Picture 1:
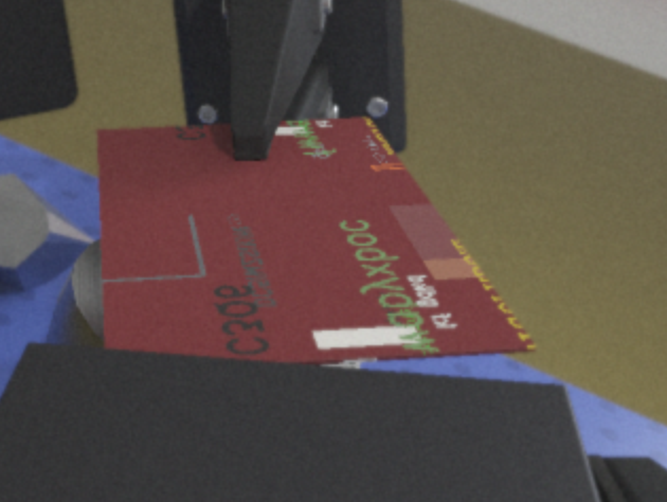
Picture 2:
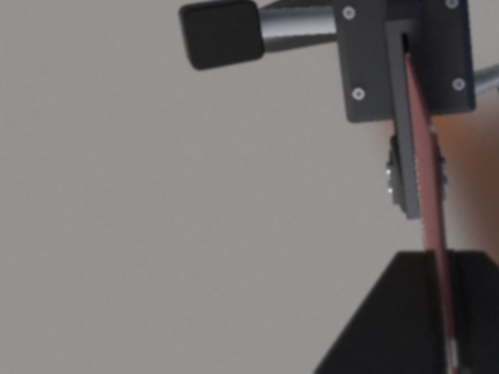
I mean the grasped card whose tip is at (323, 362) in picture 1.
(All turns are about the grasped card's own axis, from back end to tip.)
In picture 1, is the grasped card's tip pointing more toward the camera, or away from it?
toward
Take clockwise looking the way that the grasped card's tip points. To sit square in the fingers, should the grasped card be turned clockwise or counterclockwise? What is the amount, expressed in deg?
clockwise, 5°
